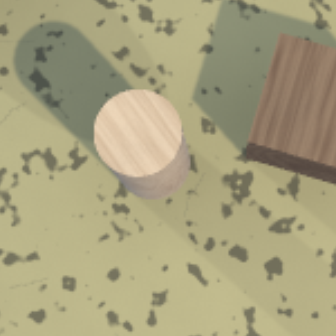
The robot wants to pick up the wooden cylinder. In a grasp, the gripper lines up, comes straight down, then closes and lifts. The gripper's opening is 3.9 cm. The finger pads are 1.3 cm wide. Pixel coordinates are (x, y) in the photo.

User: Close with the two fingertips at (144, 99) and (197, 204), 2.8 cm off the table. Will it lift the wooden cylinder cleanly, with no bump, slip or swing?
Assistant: Yes.
